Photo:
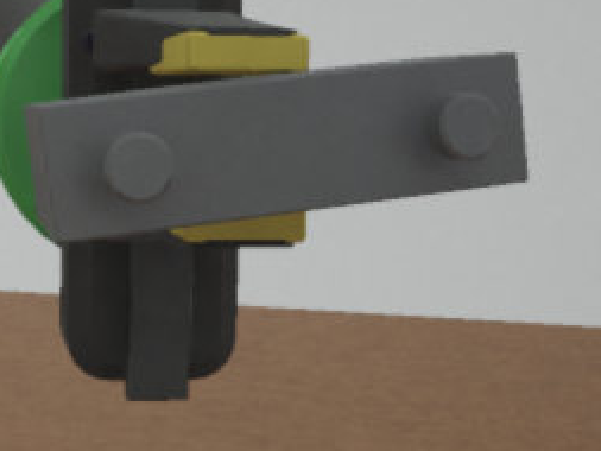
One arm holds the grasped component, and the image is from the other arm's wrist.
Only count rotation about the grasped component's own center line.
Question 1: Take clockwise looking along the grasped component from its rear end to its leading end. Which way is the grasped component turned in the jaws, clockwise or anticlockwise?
clockwise
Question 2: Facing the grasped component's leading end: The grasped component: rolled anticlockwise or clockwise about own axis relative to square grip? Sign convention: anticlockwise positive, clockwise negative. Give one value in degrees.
+7.8
